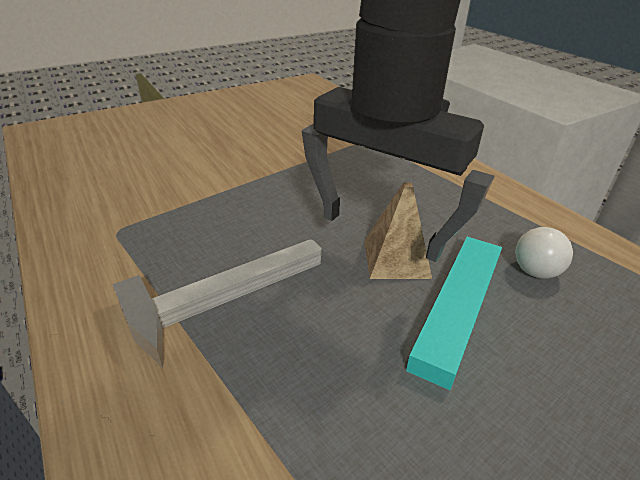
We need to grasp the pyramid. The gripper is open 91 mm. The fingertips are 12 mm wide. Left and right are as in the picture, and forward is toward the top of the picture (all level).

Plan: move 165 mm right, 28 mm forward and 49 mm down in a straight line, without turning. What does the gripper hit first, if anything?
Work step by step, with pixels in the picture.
Path of the gripper's tip: (379, 235) to (538, 260)
Height above the table: 51 mm to 2 mm
After 45 mm, a finger hits the pyramid at (382, 222).
Answer: The pyramid
